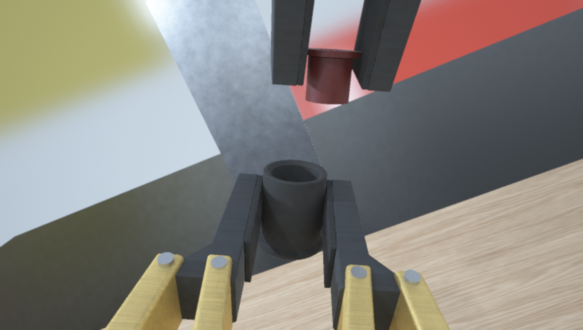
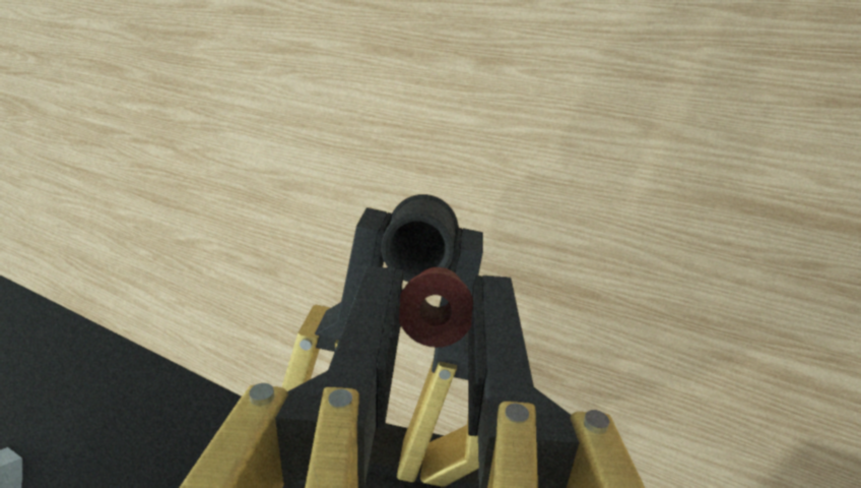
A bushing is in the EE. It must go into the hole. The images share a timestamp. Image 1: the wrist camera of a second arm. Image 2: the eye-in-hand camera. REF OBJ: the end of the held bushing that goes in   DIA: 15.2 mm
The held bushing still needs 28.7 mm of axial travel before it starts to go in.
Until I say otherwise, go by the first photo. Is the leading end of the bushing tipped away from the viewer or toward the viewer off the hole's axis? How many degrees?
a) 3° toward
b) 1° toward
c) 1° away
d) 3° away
a
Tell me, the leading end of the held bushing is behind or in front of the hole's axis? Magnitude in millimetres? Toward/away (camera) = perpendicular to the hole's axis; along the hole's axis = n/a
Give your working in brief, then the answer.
The first photo: leading end at (326, 100), hole at (295, 170)
The second photo: leading end at (438, 292), hole at (417, 249)
Let g be the gap along the axis, d the offset away from the first photo's camera, and s the offset to the right in the first photo
s ≈ 9.4 mm
In the first photo it looks 25.2 mm out along the axis: 0.93 g + 0.38 d - 0.01 s = 25.2
In the second photo it looks 10.3 mm out along the axis: 0.27 g - 0.96 d - 0.06 s = 10.3
Solving: g = 28.5 mm, d = -3.3 mm
Answer: In front, 3.3 mm
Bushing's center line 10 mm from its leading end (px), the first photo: (329, 71)
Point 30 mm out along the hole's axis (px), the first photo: (300, 93)
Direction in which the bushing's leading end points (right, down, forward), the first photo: [-0.05, 0.94, 0.33]
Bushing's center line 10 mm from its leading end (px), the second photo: (436, 302)
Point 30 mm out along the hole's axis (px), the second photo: (409, 275)
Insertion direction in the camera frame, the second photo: [0.05, -0.26, 0.96]
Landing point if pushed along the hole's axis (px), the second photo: (441, 265)
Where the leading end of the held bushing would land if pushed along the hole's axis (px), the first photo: (319, 175)
